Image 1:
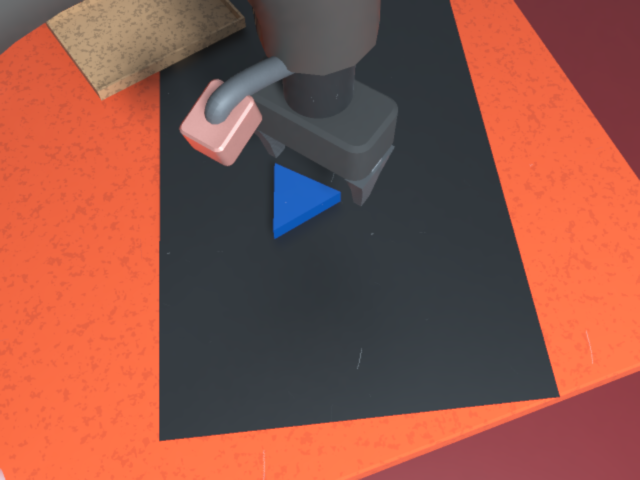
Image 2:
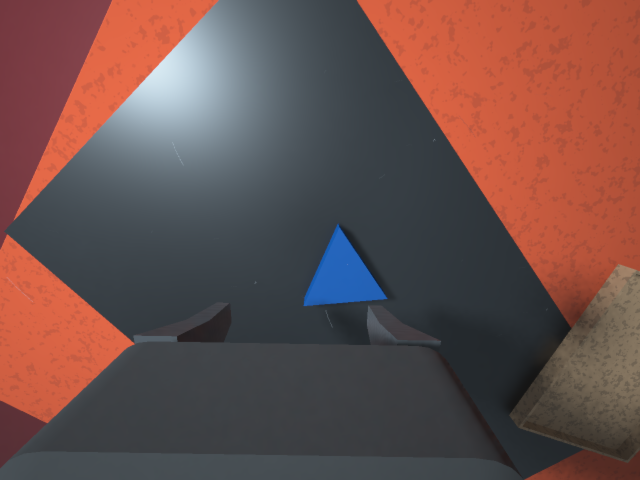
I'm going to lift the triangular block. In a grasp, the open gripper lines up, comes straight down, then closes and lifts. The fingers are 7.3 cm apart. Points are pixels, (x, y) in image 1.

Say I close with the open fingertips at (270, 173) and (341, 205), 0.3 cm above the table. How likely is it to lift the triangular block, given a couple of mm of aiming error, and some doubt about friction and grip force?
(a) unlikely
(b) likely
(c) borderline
b
